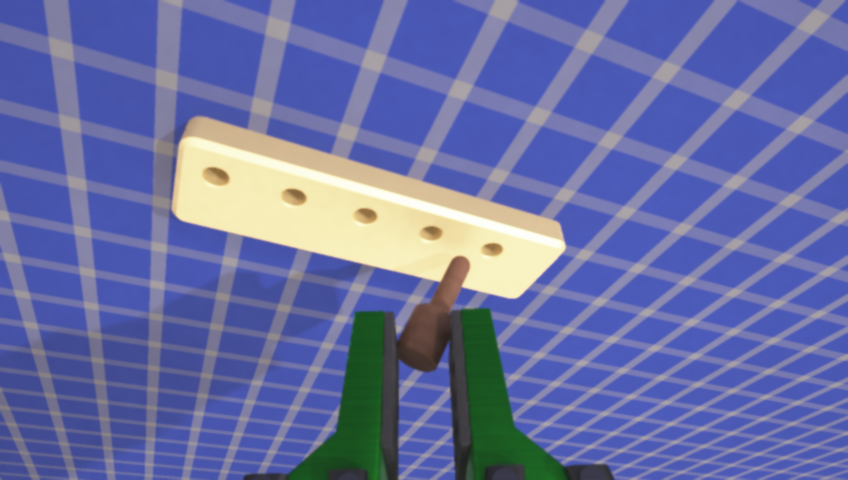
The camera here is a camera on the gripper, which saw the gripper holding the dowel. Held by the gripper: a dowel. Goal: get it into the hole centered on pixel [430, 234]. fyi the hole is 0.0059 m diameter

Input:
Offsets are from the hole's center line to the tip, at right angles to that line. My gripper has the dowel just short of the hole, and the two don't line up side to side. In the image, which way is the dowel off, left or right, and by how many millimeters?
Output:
Right, 8.0 mm
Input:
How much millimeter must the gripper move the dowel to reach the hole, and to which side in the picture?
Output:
8.0 mm to the left
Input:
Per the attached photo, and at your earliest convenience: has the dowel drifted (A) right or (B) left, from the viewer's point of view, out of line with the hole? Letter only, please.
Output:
A
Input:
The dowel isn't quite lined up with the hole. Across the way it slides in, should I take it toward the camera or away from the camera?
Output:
toward
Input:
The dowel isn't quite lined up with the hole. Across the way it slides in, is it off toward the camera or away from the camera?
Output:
away
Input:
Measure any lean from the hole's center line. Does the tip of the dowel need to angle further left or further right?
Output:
Further left
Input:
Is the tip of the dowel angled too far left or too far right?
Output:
Too far right
